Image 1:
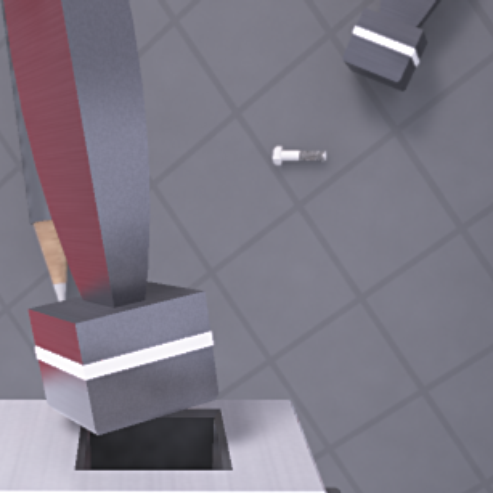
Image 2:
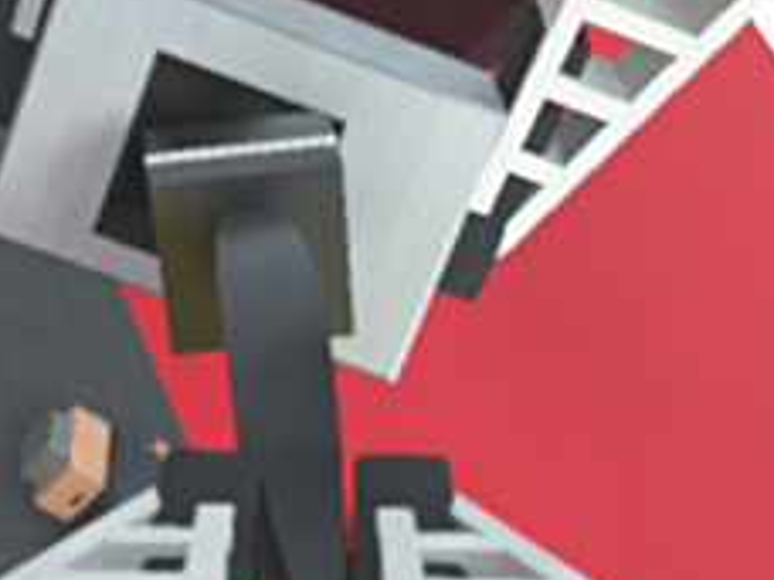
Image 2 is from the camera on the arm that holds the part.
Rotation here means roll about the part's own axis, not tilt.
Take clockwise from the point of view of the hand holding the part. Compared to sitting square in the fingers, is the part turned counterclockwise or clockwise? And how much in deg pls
counterclockwise, 5.5°
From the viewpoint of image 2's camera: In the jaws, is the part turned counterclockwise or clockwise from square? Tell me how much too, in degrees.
counterclockwise, 5.5°
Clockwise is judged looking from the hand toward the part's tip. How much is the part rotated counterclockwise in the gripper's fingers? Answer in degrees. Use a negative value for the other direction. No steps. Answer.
5.5
